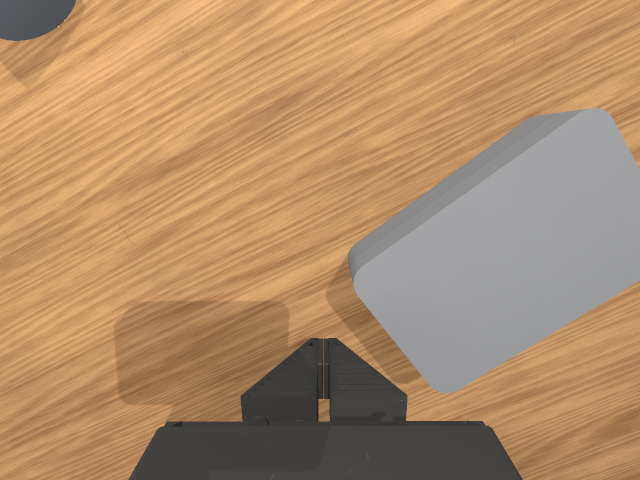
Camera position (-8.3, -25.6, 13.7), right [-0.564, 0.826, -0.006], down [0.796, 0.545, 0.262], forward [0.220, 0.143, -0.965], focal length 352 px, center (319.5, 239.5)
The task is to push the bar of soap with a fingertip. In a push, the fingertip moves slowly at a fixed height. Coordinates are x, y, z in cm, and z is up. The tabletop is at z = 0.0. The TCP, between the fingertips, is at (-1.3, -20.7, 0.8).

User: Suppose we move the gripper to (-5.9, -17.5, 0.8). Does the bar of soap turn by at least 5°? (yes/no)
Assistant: yes
